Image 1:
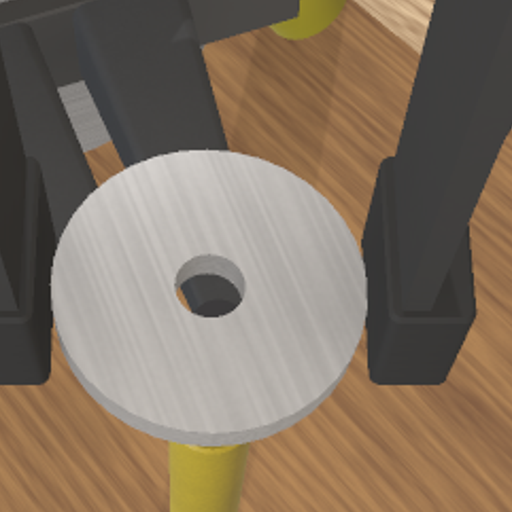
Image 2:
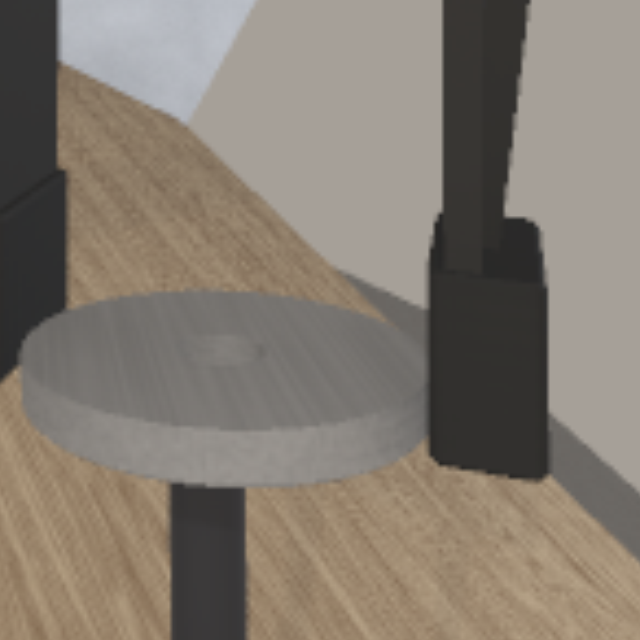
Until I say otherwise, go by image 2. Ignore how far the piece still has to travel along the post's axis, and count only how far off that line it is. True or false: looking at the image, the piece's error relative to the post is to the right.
True
